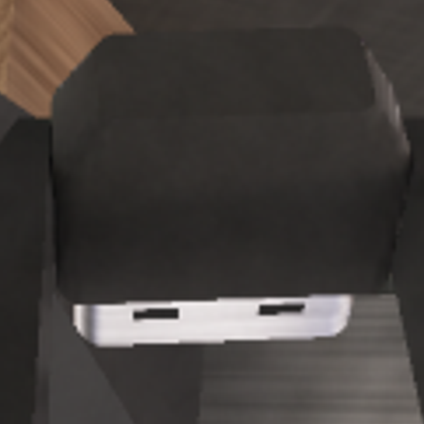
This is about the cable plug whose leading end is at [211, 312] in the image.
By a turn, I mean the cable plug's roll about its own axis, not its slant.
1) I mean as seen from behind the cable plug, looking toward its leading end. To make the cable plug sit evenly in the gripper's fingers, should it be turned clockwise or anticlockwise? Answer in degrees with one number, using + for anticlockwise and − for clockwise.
-2
